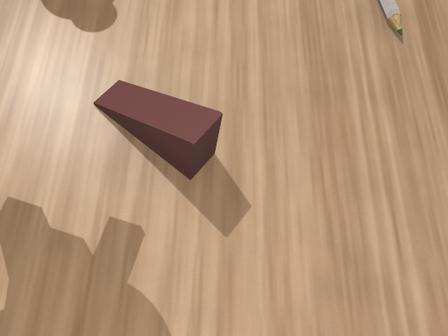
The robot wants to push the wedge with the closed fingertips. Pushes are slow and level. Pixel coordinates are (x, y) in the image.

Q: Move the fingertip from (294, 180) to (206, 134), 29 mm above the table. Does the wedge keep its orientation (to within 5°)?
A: Yes.
